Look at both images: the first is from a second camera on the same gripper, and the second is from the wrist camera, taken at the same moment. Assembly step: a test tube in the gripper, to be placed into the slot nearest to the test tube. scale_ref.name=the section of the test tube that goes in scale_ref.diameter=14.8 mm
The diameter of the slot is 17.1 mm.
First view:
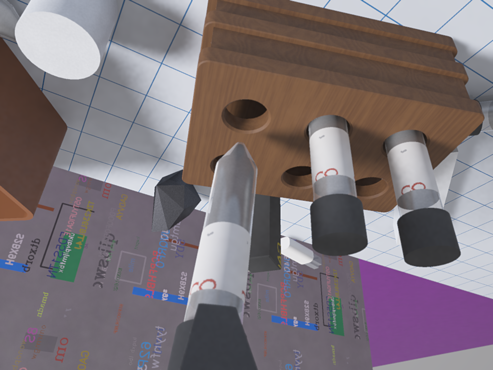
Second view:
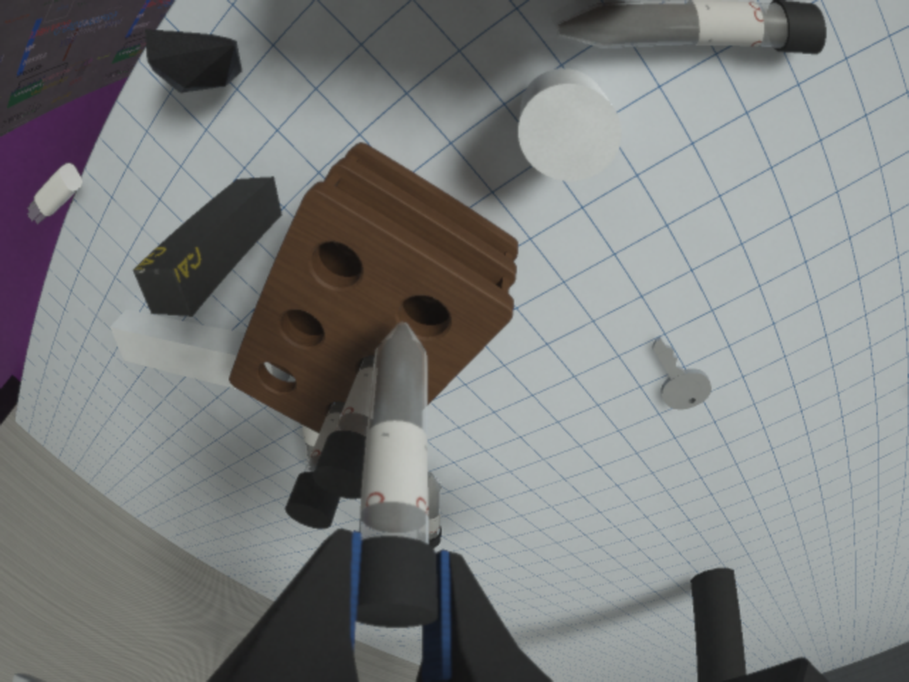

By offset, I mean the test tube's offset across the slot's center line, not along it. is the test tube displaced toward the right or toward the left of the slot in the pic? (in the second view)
toward the left
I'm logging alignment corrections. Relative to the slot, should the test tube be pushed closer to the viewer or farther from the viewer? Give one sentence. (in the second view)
It should be pushed farther from the viewer.
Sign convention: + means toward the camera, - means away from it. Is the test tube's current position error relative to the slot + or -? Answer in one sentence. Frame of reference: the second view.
The error is +.
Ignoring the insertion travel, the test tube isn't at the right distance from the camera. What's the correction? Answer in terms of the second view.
Move it farther from the camera.
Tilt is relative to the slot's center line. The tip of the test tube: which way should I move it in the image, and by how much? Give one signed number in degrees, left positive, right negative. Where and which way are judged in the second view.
-11°
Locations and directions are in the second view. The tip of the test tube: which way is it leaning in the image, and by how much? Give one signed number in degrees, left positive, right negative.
11°
